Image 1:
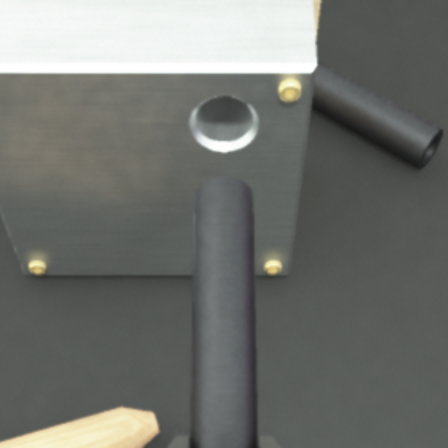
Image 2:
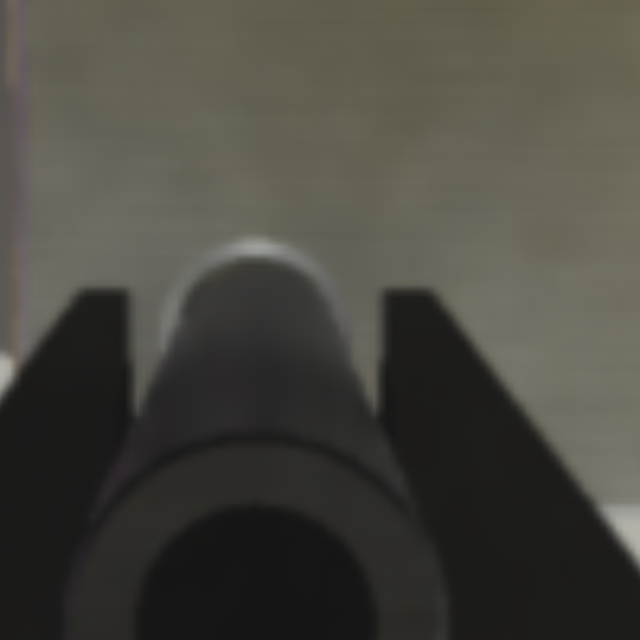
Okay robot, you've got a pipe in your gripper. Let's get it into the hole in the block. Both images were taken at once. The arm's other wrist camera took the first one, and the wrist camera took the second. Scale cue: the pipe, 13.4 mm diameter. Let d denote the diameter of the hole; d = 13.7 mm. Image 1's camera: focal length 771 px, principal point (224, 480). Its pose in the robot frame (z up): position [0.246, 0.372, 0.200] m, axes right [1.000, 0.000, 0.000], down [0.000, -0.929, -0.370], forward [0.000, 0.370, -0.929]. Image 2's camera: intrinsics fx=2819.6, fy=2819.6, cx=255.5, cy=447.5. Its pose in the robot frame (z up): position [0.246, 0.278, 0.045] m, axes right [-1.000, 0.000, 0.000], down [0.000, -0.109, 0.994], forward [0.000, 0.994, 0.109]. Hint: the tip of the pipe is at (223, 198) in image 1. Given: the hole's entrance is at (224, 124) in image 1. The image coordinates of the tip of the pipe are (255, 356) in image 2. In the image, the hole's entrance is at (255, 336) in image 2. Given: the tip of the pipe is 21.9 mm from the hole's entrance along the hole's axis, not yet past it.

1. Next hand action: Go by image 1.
It's lined up and straight, so push it straight in.
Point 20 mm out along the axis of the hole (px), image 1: (224, 191)
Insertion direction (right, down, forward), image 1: [0.00, -0.93, 0.37]
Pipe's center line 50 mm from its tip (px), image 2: (255, 421)
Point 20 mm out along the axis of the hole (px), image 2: (255, 354)
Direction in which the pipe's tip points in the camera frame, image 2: [0.00, -0.11, 0.99]
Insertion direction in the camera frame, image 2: [0.00, -0.11, 0.99]
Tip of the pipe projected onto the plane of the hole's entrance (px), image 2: (255, 336)
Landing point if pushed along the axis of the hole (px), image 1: (223, 124)
